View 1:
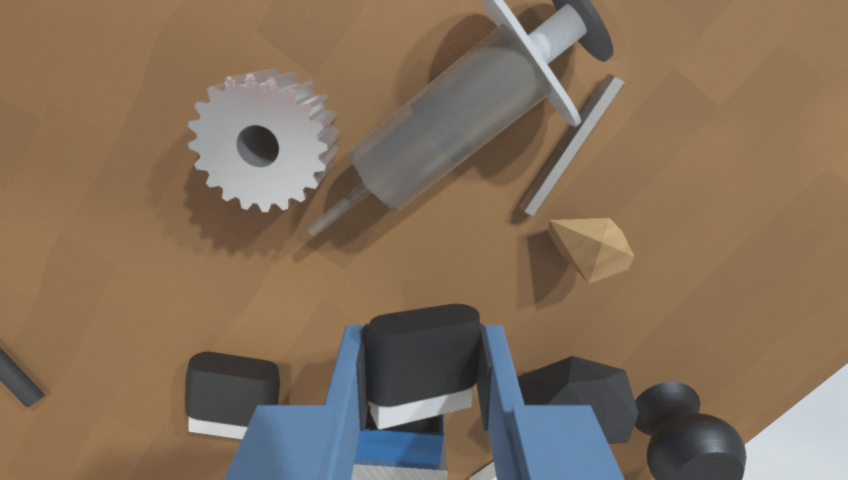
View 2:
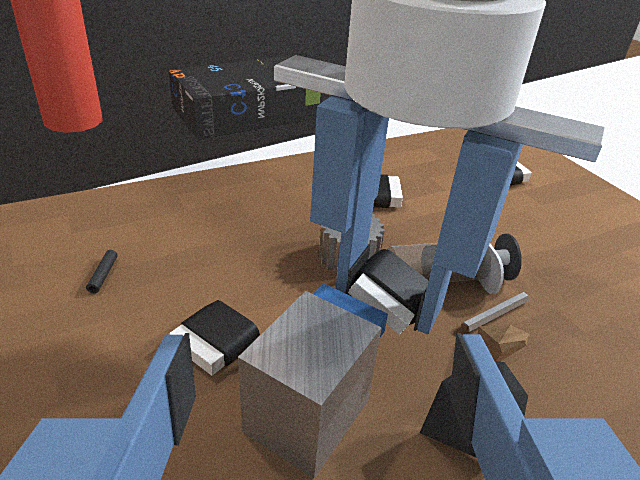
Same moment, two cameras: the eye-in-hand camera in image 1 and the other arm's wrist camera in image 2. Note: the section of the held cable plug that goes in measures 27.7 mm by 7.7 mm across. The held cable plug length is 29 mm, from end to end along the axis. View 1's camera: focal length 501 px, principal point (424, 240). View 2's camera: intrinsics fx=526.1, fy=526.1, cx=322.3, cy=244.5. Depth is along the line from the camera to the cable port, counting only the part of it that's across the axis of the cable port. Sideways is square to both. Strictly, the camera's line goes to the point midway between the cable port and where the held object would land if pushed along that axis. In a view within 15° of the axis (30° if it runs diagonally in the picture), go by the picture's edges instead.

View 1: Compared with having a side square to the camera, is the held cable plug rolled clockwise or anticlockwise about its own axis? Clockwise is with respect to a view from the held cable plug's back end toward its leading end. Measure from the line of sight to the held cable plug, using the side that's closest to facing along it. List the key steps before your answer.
Across its leading end, its midline runs from (374, 420) to (465, 399)
Square to the camera, that would run from (372, 407) to (471, 412)
So it's rolled about 24° anticlockwise
Answer: Anticlockwise

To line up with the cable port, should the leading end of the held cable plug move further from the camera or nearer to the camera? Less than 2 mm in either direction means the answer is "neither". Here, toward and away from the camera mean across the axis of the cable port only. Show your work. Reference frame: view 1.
View 1: leading end at (421, 409), cable port at (390, 418)
View 2: leading end at (377, 308), cable port at (353, 307)
Let g be the gap along the axis, d the offset away from view 1's camera, and s the offset to the right in view 1
s ≈ 8.6 mm
In view 1 it looks 3.0 mm out along the axis: 0.75 g + 0.66 d - 0.03 s = 3.0
In view 2 it looks 6.0 mm out along the axis: 0.75 g - 0.59 d + 0.28 s = 6.0
Solving: g = 4.6 mm, d = -0.3 mm
Answer: neither

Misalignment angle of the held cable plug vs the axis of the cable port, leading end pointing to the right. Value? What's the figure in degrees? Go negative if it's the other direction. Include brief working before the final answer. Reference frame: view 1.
Leading end at (421, 409)
20 mm back along its center line: (424, 347)
If it were straight, that would be at (428, 349)
The difference has a component of 3.8 px to the left
At about 3.77 px/mm, that's 3.8 / 3.77 = 1.0 mm
Its back end leans asin(1.0 / 20) = 3° that way, so its leading end points to the right
Answer: +3

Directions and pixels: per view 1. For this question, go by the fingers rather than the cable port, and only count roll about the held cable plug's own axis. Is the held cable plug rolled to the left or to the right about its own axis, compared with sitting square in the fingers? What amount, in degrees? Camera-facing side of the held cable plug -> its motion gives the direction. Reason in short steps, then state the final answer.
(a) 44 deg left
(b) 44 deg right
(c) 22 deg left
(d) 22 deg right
Across its leading end, its midline runs from (374, 420) to (465, 399)
Square in the fingers, that would run from (372, 407) to (471, 411)
So it's rolled about 22° to the right
Answer: d

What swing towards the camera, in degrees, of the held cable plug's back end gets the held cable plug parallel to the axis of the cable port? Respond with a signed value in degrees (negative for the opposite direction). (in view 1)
+2

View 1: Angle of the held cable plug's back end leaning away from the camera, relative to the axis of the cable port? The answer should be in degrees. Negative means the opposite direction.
+2

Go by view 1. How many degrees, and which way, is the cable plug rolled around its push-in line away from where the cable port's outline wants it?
22° counterclockwise.

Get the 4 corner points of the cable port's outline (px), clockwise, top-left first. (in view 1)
(342, 405), (438, 412), (439, 432), (338, 425)

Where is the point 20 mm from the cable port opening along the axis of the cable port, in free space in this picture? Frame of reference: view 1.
(394, 359)

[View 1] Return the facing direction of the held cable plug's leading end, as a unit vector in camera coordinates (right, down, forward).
[-0.04, 0.94, 0.34]

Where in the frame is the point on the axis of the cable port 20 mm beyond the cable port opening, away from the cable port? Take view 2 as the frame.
(376, 281)

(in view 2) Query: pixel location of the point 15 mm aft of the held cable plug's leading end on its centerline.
(391, 289)

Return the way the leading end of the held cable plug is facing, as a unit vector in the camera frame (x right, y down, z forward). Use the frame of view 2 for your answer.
[-0.49, 0.47, -0.73]

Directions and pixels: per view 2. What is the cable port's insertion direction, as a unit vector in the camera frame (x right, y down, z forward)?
[-0.54, 0.49, -0.69]

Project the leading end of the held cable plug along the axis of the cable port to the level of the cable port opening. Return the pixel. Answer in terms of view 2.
(372, 315)

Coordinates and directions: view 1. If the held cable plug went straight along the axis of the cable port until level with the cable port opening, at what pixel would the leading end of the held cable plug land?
(420, 422)
